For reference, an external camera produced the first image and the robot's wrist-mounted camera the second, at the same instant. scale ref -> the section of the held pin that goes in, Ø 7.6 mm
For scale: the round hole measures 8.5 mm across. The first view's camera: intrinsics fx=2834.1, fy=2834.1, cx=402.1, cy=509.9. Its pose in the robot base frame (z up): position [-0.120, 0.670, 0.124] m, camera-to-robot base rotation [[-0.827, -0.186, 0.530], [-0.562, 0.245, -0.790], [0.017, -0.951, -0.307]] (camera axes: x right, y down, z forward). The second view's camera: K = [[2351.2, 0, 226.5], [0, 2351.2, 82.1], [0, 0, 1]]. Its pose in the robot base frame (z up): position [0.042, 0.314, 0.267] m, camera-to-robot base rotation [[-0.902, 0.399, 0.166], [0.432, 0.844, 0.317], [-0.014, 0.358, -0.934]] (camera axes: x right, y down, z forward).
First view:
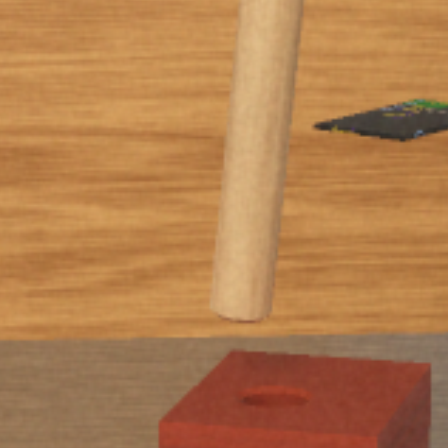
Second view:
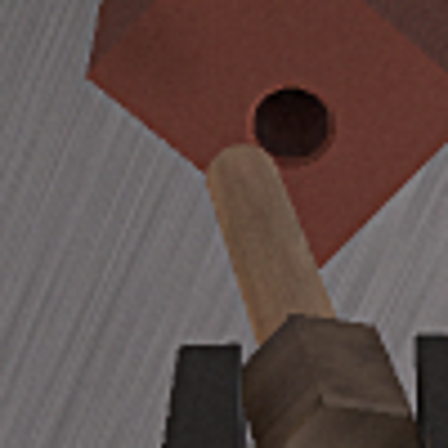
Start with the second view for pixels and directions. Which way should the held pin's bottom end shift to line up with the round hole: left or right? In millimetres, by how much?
5.4 mm right
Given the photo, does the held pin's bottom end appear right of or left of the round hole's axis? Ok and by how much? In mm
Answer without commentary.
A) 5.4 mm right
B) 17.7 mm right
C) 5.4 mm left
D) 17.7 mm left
C
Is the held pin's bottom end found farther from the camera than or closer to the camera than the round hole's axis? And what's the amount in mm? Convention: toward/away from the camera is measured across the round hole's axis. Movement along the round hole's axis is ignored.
1.9 mm farther
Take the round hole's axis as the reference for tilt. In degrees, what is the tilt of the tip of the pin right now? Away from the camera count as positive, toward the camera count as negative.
+2°
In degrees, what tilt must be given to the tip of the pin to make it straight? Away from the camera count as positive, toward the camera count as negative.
-2°
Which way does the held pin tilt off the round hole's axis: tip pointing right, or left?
Left
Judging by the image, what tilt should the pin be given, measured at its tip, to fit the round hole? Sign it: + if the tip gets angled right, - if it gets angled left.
8°
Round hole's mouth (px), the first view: (274, 396)
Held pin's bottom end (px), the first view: (240, 314)
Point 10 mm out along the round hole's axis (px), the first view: (274, 316)
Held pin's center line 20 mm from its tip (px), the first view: (255, 157)
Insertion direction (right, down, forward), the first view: [-0.02, 0.95, 0.31]
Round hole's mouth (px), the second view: (291, 126)
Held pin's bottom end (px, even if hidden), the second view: (241, 176)
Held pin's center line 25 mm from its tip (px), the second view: (275, 269)
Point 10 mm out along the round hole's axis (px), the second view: (292, 161)
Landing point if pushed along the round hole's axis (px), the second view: (241, 142)
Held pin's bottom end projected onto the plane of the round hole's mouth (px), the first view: (240, 387)
